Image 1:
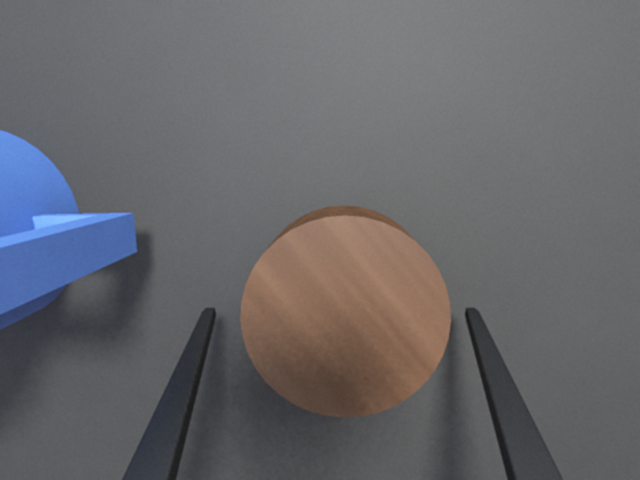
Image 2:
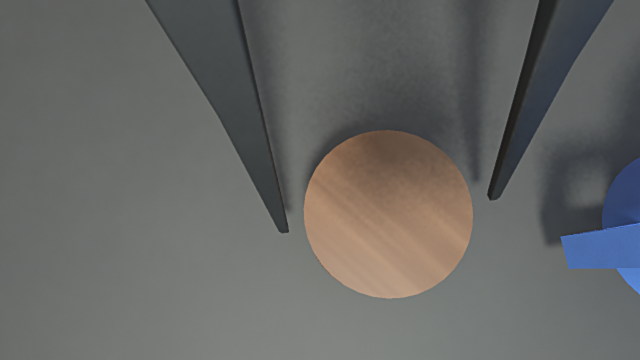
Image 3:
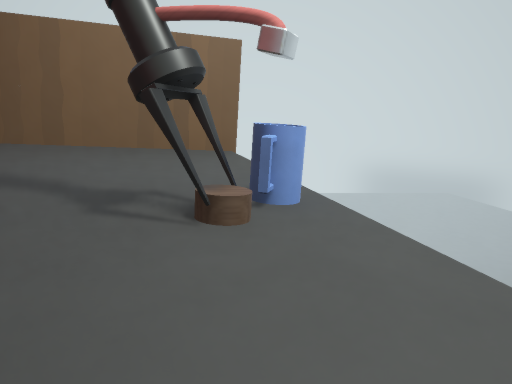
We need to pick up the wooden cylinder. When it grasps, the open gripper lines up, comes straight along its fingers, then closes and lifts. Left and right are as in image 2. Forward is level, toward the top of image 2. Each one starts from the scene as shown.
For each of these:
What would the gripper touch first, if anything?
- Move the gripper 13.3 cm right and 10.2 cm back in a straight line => The wooden cylinder
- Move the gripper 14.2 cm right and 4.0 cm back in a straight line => The wooden cylinder
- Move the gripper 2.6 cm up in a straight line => Nothing
